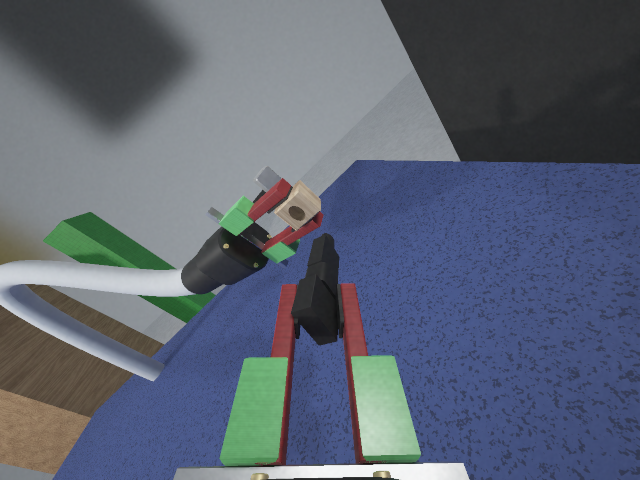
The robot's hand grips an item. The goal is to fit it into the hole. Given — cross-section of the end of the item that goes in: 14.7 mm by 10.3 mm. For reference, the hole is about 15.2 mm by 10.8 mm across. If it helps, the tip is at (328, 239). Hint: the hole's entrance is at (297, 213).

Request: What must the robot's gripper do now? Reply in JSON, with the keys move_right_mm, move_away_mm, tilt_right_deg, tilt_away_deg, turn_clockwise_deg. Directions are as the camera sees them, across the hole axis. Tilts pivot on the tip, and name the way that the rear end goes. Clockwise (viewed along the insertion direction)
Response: {"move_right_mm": -25.3, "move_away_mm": -23.3, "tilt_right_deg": 7, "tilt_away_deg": 3, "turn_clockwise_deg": -14}
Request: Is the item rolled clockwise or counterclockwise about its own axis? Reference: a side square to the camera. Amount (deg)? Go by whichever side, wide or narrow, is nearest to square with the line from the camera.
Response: Counterclockwise, 35°
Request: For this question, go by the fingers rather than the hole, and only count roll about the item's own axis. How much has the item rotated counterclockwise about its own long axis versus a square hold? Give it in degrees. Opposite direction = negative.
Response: 29
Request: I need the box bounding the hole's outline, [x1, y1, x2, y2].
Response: [288, 206, 305, 220]
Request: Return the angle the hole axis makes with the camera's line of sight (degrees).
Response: 30°
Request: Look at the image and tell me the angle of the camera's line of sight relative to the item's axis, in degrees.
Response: 33°
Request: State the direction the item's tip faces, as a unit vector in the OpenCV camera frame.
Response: [0.11, -0.55, 0.83]
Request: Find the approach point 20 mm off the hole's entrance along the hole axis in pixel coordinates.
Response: (295, 227)
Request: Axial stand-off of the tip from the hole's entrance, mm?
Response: 2 mm
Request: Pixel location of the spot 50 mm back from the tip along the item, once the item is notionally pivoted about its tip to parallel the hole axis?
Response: (331, 284)
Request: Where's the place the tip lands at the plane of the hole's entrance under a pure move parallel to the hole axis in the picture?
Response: (327, 238)
